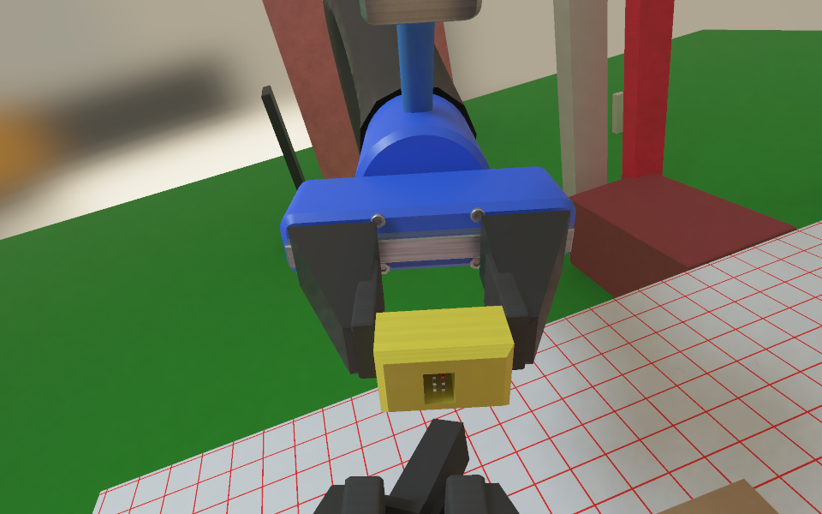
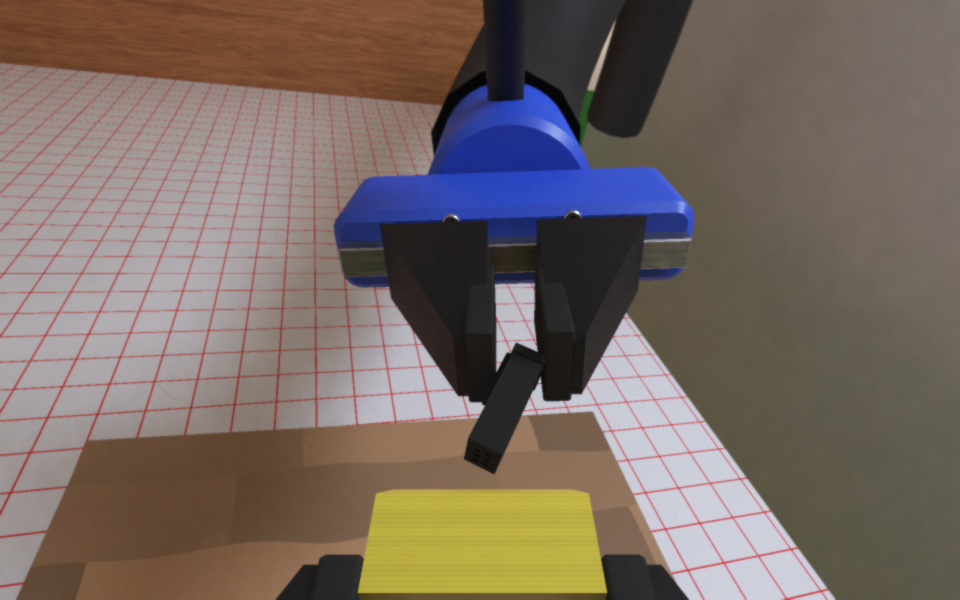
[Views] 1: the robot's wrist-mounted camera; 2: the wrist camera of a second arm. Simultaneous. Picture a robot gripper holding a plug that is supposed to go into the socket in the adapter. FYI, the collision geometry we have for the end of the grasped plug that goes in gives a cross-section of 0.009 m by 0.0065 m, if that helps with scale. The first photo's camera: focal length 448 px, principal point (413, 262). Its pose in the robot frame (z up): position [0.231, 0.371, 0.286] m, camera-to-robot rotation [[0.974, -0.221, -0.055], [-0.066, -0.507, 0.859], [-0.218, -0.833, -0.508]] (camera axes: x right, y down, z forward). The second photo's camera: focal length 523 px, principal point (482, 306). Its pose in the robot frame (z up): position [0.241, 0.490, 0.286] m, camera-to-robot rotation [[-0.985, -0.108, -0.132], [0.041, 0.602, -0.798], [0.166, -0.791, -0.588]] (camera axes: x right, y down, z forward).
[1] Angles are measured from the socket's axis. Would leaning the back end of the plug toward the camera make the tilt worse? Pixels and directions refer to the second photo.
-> Yes
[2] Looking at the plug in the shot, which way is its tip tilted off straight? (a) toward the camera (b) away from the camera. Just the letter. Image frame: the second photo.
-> b
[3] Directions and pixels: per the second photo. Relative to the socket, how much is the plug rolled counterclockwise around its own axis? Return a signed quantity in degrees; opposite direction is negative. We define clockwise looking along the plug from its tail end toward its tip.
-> 10
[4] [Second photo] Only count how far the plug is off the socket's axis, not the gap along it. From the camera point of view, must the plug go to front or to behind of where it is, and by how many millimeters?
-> To front, 0.6 mm
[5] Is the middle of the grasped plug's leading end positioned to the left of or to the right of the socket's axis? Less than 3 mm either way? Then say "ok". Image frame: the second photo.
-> ok
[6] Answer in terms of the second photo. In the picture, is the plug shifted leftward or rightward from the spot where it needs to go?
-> It's shifted leftward.
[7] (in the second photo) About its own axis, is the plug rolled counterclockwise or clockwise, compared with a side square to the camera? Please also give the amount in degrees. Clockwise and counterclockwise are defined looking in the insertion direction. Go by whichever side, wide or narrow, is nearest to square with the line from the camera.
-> 4° clockwise
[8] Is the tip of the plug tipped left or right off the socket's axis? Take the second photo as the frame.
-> Left
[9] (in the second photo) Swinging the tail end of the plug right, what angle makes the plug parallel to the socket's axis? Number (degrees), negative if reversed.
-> -25
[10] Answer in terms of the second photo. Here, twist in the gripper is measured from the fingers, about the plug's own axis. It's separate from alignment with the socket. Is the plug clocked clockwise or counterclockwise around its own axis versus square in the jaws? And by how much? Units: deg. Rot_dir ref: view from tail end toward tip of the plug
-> 10° counterclockwise
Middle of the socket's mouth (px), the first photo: (439, 389)
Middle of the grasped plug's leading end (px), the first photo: (451, 437)
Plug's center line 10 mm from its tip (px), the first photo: (434, 474)
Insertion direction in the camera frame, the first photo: [-0.02, -0.51, 0.86]
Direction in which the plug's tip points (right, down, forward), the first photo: [0.40, -0.34, 0.85]
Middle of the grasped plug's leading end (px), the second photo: (481, 457)
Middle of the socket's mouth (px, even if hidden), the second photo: (490, 520)
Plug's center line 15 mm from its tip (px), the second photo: (512, 393)
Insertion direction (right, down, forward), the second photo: [0.00, 0.60, -0.80]
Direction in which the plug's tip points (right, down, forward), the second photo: [-0.41, 0.67, -0.61]
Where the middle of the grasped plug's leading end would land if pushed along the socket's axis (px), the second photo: (481, 523)
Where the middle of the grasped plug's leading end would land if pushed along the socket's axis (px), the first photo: (446, 390)
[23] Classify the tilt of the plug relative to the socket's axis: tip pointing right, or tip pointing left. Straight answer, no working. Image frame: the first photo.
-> Right
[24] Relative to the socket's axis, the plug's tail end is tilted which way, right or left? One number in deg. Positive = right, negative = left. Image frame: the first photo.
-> -24
